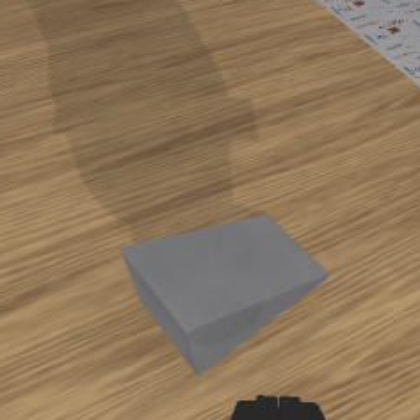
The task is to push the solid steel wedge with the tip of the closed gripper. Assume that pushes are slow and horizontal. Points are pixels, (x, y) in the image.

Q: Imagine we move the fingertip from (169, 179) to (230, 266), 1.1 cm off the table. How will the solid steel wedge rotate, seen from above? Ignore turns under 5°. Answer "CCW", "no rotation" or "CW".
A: CW
